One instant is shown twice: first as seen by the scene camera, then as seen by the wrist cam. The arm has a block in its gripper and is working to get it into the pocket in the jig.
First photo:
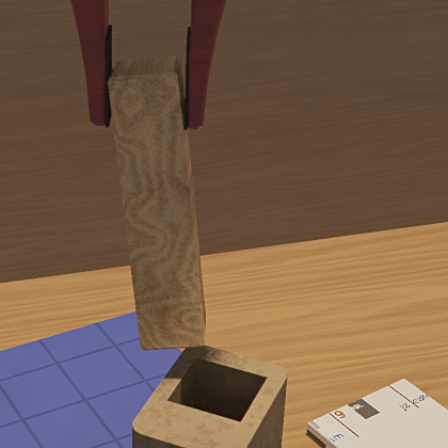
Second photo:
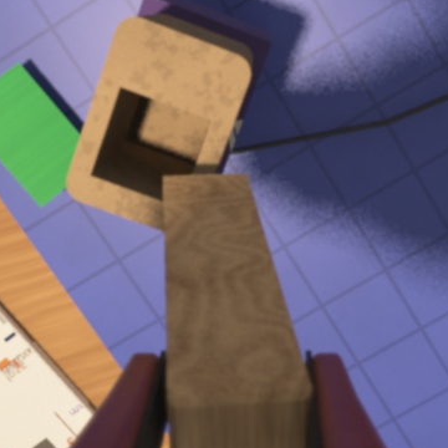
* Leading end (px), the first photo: x=174, y=335
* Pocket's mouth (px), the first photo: x=217, y=388
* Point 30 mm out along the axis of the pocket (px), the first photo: x=221, y=305
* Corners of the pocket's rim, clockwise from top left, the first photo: x=196, y=357, x=267, y=377, x=240, y=422, x=166, y=400
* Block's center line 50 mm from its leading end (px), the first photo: x=157, y=180
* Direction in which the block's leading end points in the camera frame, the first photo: [0.12, 0.92, 0.38]
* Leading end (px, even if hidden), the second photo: x=205, y=211
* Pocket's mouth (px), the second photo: x=150, y=148
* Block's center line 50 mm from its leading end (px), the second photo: x=221, y=324
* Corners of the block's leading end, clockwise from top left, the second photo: x=167, y=178, x=241, y=175, x=242, y=242, x=169, y=246
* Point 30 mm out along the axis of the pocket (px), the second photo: x=130, y=175
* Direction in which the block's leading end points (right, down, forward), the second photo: [-0.13, -0.36, 0.92]
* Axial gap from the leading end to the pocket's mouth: 9.3 mm
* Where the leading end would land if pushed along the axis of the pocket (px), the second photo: x=208, y=201
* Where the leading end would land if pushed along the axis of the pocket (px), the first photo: x=173, y=359

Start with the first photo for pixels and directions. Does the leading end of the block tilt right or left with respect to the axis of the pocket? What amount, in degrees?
Right, 7 degrees

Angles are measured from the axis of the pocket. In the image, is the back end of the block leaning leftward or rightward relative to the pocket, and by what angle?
Leftward, 7°

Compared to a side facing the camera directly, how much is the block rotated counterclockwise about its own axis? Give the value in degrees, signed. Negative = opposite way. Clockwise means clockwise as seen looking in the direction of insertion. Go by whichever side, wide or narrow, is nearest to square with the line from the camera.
-6

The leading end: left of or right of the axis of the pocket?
Left

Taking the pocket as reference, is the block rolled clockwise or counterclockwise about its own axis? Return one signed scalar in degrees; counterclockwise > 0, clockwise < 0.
21

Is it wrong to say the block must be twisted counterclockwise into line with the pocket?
Yes

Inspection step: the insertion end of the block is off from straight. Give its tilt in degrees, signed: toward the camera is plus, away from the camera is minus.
8°

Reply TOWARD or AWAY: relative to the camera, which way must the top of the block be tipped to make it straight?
TOWARD

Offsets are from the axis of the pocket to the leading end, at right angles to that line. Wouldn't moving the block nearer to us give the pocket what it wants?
Yes

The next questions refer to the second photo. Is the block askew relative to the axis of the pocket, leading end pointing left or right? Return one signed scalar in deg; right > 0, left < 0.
-7

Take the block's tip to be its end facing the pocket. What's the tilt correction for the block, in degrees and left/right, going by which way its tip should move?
7° right
